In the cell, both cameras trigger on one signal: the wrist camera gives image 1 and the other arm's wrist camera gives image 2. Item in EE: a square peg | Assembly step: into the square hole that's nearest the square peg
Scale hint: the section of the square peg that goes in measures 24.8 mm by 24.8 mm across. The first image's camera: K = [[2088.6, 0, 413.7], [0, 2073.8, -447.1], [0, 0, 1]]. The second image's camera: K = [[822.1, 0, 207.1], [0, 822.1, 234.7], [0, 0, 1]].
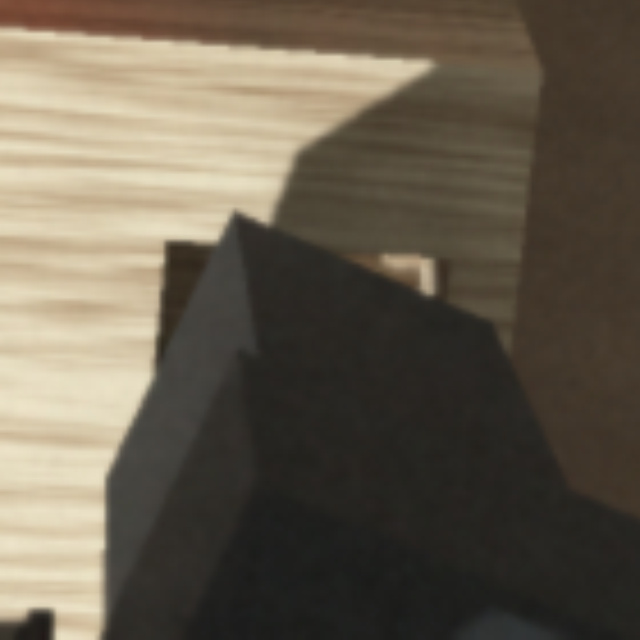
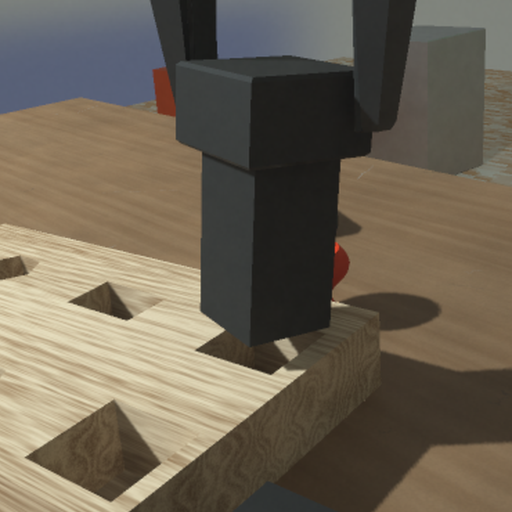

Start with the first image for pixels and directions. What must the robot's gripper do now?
Swing the square peg's rear end 4° to the left and 5° further from the camera, pivoting on its leading end. Turn it 20° anticlockwise, as seen from its rear end. Move the square peg 1.9 mm further from the camera. Then slide it straight in.
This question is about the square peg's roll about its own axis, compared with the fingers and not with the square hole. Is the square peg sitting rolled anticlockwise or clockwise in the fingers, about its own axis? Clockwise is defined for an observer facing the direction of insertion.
clockwise
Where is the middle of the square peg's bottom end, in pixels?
(300, 398)
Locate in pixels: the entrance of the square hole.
(294, 385)
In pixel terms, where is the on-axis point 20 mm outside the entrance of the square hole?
(298, 510)
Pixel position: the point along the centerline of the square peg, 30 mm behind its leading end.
(337, 571)
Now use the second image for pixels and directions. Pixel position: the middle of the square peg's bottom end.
(263, 319)
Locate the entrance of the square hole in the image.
(260, 342)
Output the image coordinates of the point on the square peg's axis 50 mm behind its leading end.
(270, 133)
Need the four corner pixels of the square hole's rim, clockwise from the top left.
(194, 350), (250, 313), (325, 333), (271, 375)
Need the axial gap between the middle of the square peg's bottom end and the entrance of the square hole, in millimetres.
5.9 mm
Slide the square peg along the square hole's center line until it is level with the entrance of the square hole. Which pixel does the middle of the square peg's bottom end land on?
(265, 339)
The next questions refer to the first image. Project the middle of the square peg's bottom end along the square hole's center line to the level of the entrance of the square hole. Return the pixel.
(299, 364)
